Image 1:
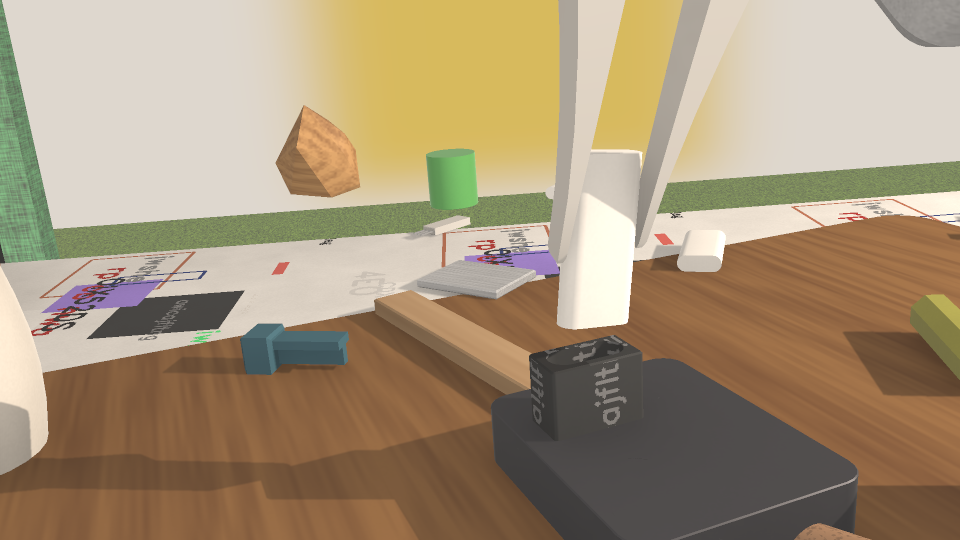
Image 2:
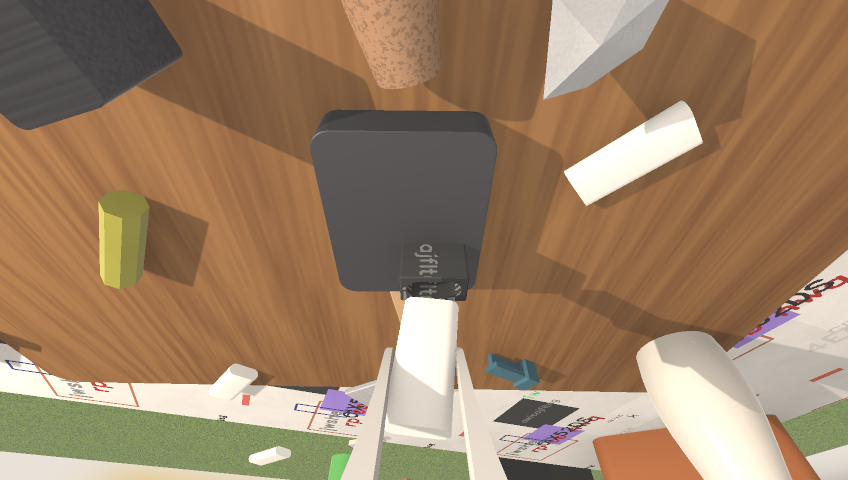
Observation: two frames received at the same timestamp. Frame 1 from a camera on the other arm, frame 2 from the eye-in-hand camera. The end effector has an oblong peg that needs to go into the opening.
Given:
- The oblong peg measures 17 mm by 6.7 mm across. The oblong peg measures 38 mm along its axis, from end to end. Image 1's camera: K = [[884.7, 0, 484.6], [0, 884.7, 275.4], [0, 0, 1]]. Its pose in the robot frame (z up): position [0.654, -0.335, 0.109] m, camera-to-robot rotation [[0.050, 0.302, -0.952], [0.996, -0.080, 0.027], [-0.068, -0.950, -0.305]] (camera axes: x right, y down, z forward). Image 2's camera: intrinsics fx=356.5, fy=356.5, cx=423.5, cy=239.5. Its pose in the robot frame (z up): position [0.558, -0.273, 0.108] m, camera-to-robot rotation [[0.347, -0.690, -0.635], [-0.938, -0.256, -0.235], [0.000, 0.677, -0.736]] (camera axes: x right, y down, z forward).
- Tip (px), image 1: (592, 322)
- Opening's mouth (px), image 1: (585, 352)
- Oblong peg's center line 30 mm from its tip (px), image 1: (602, 187)
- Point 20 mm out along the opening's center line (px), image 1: (582, 267)
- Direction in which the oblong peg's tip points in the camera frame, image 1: [-0.04, 0.96, 0.26]
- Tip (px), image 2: (431, 305)
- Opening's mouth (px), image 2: (433, 290)
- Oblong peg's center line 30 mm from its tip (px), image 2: (419, 400)
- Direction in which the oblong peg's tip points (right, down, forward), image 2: [0.11, -0.67, 0.73]
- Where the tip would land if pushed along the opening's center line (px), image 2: (431, 286)
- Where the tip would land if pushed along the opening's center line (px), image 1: (593, 354)

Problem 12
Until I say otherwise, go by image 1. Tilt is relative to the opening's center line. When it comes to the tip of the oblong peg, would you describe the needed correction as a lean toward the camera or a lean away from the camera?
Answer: Away

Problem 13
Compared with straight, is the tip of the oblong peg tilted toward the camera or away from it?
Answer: The tip is tilted 3° toward the camera.

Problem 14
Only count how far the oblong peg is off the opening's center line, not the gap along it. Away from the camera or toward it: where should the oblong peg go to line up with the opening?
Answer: Away from it

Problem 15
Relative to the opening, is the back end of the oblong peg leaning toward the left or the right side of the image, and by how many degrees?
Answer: Toward the right side, 6 degrees

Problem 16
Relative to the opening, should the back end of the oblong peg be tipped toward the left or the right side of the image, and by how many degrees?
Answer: Toward the left side, 6 degrees

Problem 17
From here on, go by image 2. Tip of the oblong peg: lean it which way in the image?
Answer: Left

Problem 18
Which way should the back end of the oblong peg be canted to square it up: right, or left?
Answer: It should be canted right.
